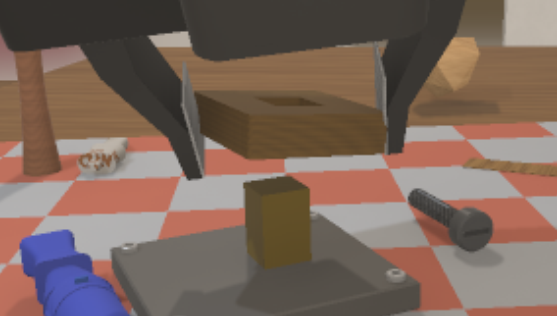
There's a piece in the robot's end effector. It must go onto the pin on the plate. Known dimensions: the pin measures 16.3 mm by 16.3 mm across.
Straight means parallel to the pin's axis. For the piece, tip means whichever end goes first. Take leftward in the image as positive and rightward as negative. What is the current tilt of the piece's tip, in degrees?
6°
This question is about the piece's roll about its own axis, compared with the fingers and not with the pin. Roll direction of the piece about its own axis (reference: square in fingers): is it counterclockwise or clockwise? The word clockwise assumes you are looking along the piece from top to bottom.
Counterclockwise
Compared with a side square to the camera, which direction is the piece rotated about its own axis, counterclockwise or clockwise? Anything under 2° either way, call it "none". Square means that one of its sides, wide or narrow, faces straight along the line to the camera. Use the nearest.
Counterclockwise
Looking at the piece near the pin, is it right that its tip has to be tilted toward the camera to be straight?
No
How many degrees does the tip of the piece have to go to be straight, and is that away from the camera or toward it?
3°, away from the camera
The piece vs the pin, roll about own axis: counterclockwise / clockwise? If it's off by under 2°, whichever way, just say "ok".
Counterclockwise
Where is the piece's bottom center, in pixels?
(285, 141)
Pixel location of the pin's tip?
(275, 185)
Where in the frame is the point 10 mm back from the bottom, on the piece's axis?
(287, 109)
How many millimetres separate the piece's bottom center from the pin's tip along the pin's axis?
14.4 mm
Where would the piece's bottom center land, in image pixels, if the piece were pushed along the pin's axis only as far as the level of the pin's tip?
(287, 184)
